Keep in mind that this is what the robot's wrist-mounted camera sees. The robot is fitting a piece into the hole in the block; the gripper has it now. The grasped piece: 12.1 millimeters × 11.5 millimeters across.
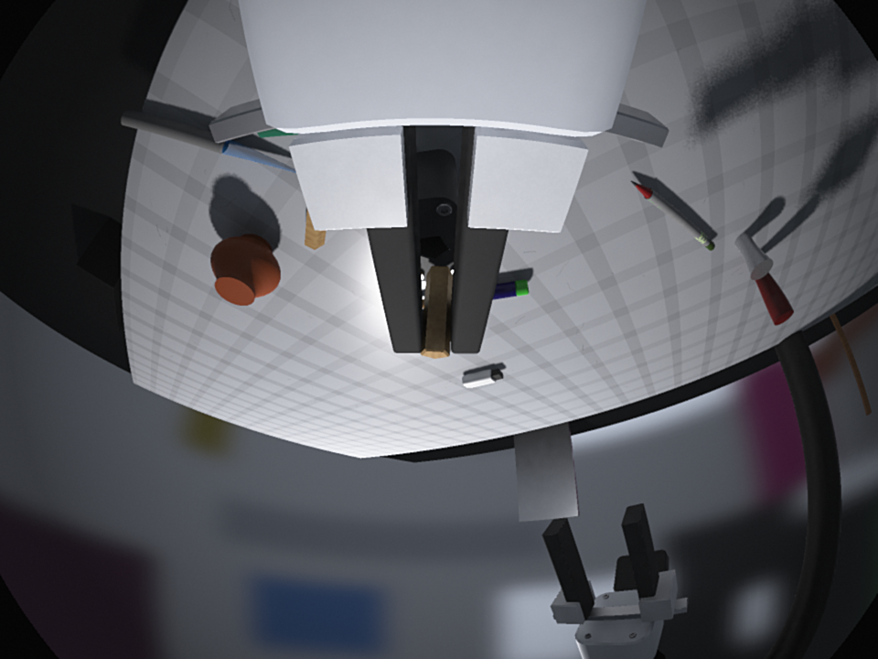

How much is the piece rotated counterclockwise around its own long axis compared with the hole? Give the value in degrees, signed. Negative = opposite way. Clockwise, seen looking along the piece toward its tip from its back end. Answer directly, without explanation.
-10
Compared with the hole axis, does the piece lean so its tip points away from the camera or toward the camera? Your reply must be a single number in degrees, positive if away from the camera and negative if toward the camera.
-11
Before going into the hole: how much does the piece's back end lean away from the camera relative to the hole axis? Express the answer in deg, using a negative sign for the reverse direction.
+11
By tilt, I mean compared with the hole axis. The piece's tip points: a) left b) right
b
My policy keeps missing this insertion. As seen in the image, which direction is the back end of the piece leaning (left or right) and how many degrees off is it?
Left, 3 degrees
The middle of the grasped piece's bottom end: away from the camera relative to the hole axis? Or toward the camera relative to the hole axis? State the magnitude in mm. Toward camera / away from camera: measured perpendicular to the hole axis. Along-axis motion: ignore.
Away, 10.8 mm
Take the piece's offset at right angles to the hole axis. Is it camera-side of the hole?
No.
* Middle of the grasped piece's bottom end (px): x=440, y=271
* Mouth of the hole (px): x=431, y=248
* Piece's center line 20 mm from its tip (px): x=437, y=312
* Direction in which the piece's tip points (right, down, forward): [0.05, -0.93, 0.37]
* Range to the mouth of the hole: 13.6 cm
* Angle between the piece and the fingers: 101°
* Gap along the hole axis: 3.6 mm
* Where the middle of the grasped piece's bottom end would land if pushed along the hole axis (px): x=440, y=265
